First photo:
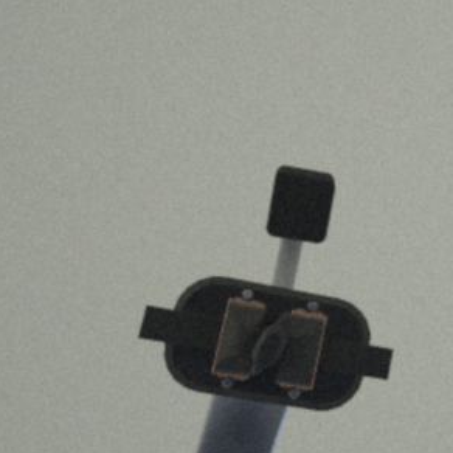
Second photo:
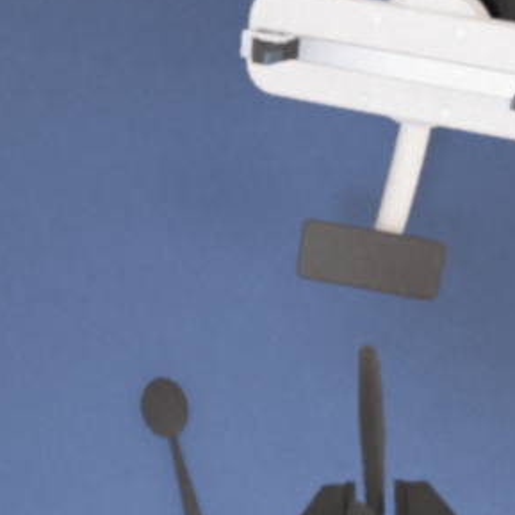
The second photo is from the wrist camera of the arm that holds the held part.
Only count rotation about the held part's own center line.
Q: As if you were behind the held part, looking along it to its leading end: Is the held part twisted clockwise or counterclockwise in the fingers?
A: counterclockwise
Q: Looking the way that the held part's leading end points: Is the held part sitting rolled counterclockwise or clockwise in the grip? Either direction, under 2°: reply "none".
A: counterclockwise
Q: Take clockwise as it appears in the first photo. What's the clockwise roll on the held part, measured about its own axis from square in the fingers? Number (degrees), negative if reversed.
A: +17.3
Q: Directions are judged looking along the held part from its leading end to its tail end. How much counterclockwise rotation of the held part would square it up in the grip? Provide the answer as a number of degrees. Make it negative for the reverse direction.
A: +17.3
